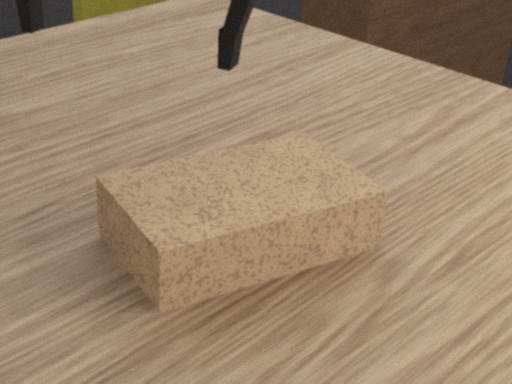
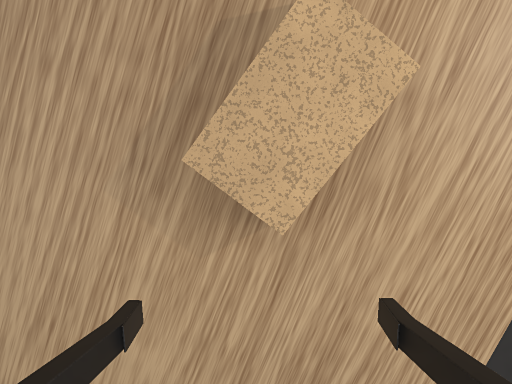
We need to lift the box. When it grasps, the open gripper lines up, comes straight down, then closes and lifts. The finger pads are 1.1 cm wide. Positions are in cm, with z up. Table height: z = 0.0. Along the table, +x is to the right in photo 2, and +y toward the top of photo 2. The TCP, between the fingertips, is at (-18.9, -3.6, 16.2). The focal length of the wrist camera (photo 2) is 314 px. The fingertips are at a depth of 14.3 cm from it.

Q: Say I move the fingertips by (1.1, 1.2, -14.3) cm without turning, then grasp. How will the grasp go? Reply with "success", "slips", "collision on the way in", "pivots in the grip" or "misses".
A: slips

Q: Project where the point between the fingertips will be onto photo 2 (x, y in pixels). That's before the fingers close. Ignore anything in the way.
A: (271, 210)

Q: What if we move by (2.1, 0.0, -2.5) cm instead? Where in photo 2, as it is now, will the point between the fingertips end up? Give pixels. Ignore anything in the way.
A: (299, 284)

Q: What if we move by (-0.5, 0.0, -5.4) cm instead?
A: (251, 263)

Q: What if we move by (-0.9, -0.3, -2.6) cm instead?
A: (243, 289)
